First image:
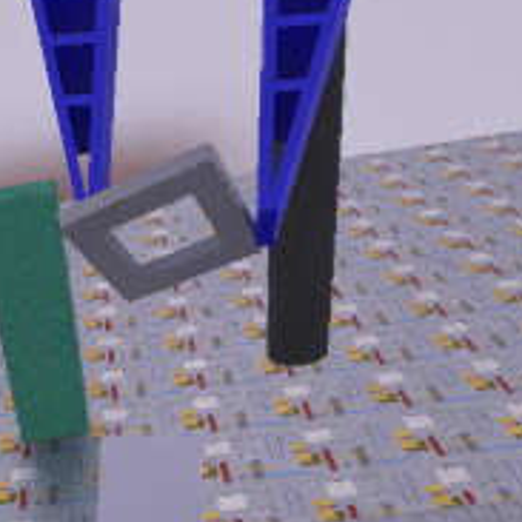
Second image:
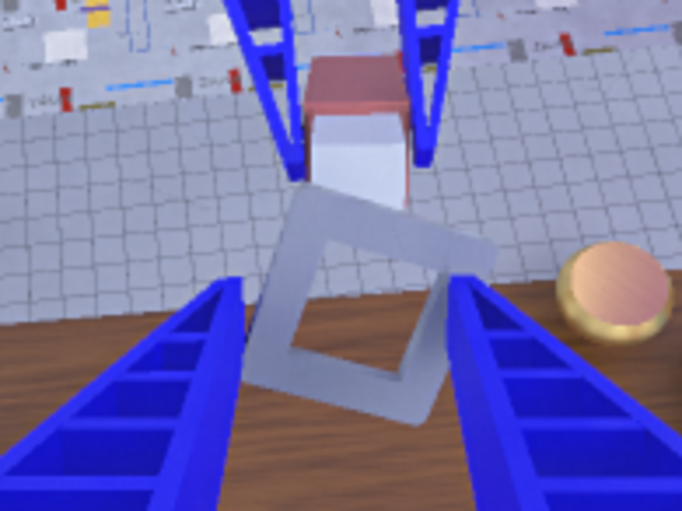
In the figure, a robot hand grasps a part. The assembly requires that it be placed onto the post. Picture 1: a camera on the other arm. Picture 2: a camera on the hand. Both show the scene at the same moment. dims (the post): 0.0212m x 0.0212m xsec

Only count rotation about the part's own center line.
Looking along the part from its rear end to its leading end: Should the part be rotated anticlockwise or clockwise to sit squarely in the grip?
anticlockwise

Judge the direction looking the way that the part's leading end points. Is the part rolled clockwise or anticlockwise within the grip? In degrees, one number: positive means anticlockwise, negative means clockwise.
-20

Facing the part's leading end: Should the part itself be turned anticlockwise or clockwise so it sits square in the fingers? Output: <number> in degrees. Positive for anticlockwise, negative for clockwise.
-20

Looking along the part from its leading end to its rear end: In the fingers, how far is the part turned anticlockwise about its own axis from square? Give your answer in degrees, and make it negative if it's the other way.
20
